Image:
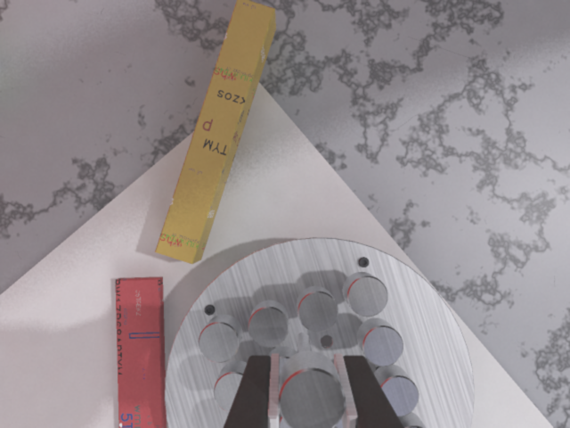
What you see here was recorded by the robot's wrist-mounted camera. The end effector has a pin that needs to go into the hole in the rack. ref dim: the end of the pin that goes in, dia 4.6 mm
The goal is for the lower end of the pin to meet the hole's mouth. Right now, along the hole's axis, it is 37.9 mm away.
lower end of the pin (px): (302, 339)
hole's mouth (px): (326, 341)
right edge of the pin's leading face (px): (309, 339)
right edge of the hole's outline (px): (332, 341)
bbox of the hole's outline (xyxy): [320, 335, 332, 347]
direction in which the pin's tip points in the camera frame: [0.00, 0.02, 1.00]
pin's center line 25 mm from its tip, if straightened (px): (306, 363)

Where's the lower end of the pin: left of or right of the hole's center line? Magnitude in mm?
left, 12.0 mm

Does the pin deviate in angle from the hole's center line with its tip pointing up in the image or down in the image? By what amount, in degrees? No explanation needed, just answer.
0°

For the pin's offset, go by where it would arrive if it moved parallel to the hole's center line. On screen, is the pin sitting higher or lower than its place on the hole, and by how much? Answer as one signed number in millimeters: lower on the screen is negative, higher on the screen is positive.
+11.6 mm
